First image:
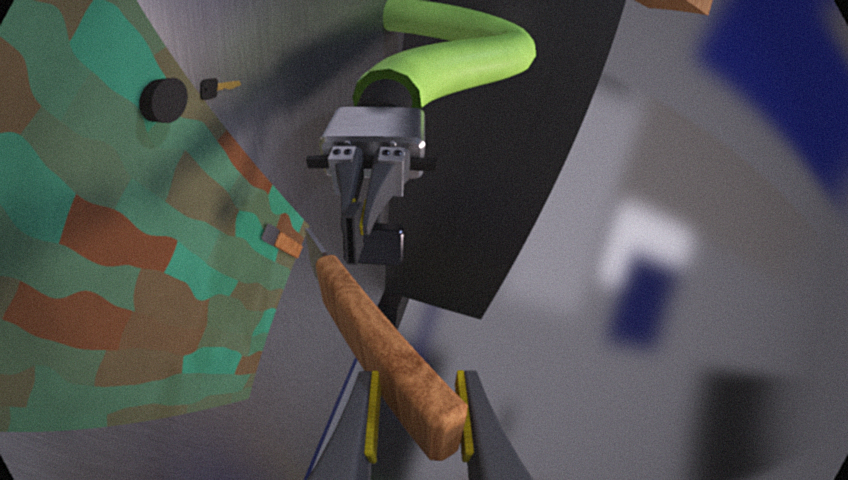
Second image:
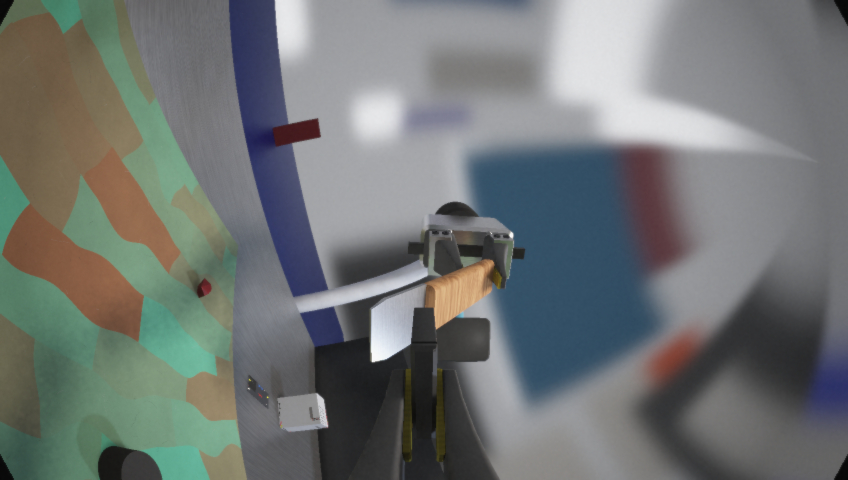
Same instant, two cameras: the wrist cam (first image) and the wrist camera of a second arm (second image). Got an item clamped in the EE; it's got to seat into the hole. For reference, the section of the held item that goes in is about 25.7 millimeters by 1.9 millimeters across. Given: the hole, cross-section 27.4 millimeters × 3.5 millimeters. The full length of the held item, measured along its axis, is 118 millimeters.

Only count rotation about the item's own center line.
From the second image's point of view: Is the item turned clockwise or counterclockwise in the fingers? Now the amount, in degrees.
0°
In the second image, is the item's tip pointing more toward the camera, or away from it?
toward
